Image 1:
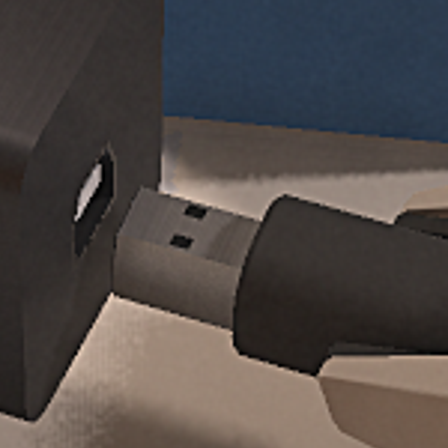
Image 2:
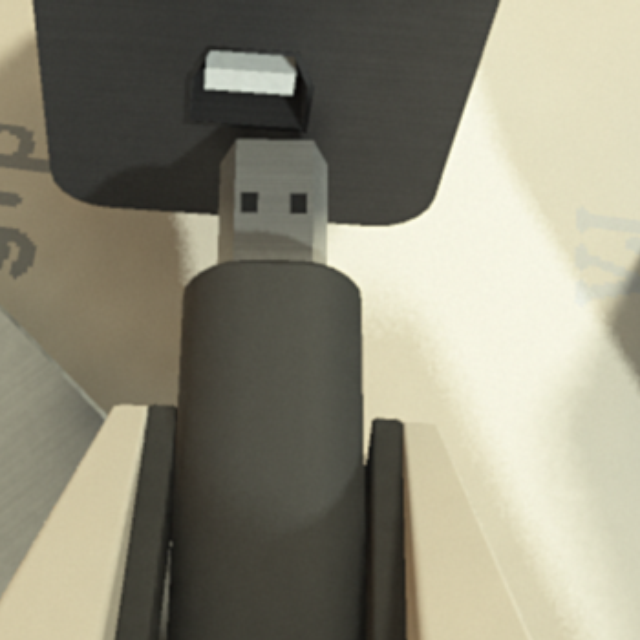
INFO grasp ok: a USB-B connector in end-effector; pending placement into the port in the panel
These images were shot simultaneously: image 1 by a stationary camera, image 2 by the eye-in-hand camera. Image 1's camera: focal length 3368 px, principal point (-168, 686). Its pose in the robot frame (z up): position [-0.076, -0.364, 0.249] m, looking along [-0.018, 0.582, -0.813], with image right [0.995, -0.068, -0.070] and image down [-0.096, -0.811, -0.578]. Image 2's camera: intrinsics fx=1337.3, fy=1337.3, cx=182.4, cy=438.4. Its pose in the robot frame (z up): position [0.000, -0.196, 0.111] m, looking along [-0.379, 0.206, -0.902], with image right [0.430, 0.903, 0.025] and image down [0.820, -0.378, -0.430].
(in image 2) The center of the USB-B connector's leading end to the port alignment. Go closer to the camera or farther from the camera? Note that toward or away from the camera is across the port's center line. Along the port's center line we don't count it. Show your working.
Image 2: tip at (273, 167), port at (249, 90)
Image 1: tip at (126, 235), port at (93, 200)
Let g be the gap along the axis, d the offset away from image 2's camera, and s the offset to the right in image 2
s ≈ 2.1 mm
In image 2 it looks 5.6 mm out along the axis: 0.76 g + 0.65 d - 0.01 s = 5.6
In image 1 it looks 2.1 mm across the axis (down is positive): 0.62 d - 0.78 s = 2.1
Solving: g = 2.2 mm, d = 6.0 mm
Answer: Closer
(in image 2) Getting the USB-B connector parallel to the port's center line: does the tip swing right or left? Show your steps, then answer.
Tip at (273, 167)
30 mm back along its center line: (267, 540)
If it were straight, that would be at (255, 536)
The difference has a component of 12.5 px right
At about 15.12 px/mm, that's 12.5 / 15.12 = 0.8 mm
Its rear end leans asin(0.8 / 30) = 2° that way, so its tip points left
Answer: Right
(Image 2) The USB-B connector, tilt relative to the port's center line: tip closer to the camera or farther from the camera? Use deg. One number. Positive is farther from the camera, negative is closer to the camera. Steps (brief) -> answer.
If it were straight, the USB-B connector would be seen about 53° from end-on
It's seen about 54° from end-on
Its rear end leans 54 - 53 = 1° farther from the camera, so its tip points closer to the camera
Answer: -1
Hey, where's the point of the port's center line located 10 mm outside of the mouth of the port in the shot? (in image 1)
(201, 232)
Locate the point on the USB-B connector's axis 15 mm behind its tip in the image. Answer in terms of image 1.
(288, 282)
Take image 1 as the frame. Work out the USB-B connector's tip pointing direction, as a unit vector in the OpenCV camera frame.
[-0.91, -0.31, 0.27]
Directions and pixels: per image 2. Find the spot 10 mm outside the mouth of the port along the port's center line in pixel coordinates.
(242, 204)
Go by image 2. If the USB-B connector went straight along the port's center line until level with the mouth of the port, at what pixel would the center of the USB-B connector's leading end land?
(274, 144)
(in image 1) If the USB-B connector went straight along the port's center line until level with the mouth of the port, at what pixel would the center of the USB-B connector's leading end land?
(104, 229)
